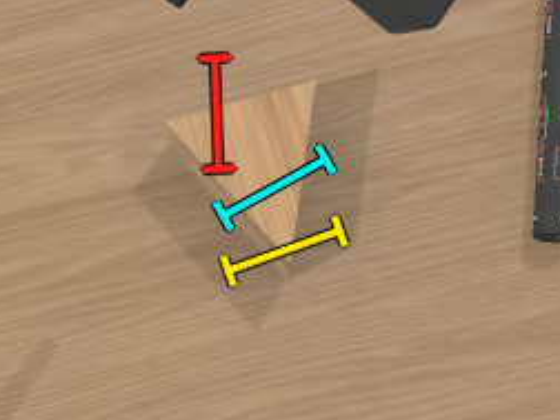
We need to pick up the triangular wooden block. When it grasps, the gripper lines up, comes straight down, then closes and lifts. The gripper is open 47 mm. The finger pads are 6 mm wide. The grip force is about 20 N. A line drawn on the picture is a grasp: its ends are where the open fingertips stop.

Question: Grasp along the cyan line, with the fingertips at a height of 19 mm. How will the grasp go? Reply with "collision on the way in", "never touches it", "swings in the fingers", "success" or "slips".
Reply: success
